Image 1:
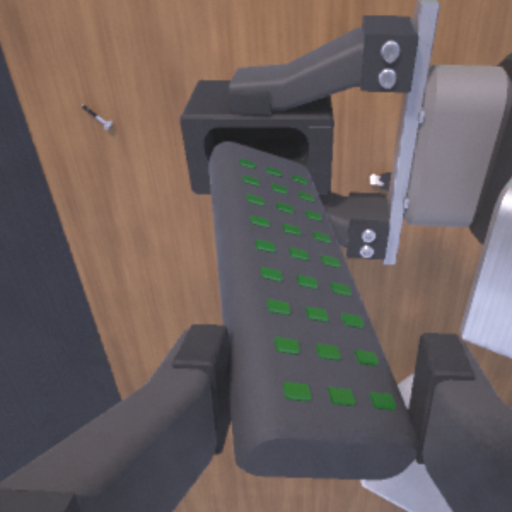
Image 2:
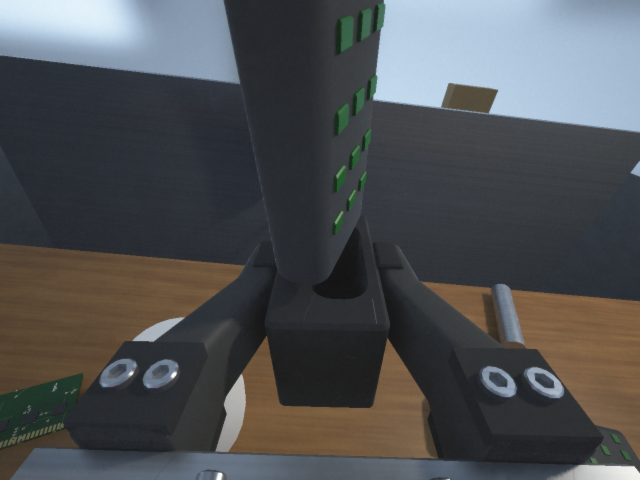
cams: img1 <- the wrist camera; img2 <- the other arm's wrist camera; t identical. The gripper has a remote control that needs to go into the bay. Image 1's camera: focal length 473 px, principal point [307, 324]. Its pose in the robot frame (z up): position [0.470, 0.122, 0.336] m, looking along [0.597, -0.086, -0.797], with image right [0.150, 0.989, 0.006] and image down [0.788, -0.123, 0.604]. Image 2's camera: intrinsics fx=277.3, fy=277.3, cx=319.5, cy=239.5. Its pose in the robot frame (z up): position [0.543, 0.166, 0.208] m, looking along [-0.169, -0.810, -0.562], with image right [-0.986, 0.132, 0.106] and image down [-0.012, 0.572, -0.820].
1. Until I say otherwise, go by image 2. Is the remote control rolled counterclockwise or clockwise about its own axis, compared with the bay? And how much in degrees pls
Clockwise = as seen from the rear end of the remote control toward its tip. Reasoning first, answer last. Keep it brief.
Across its tip, its midline runs from [304, 233] to [341, 244]
Matched to the bay, that would run from [302, 238] to [343, 239]
So it's rolled about 22° clockwise
=> clockwise, 22°

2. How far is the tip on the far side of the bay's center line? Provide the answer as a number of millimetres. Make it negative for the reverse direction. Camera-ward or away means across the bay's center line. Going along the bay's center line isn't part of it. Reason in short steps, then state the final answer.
Image 2: tip at [322, 239], bay at [337, 254]
Image 1: tip at [260, 170], bay at [256, 149]
Let g be the gap along the axis, d the offset away from image 2's camera, and s the offset to the right in image 2
s ≈ -4.9 mm
In image 2 it looks 4.6 mm out along the axis: 0.79 g + 0.61 d + 0.02 s = 4.6
In image 1 it looks 2.5 mm across the axis (right is positive): -0.98 d - 0.2 s = 2.5
Solving: g = 7.1 mm, d = -1.6 mm
=> -1.6

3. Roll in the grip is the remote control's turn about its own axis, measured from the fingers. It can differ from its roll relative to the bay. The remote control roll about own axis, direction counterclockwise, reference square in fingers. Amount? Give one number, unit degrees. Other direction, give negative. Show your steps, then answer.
Across its tip, its midline runs from [304, 233] to [341, 244]
Square in the fingers, that would run from [302, 239] to [343, 239]
So it's rolled about 22° clockwise
=> -22

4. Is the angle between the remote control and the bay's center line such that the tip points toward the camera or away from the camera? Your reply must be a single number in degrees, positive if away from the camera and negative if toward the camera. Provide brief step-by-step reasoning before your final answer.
If it were straight, the remote control would be seen about 56° from end-on
It's seen about 45° from end-on
Its rear end leans 56 - 45 = 11° toward the camera, so its tip points away from the camera
=> 11
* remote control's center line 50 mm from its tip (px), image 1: [280, 246]
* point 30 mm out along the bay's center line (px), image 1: [250, 188]
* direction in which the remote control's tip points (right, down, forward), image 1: [-0.19, -0.68, 0.71]
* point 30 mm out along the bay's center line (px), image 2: [340, 165]
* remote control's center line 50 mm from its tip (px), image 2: [319, 43]
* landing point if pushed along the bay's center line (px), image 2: [322, 257]
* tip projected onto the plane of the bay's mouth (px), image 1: [261, 162]
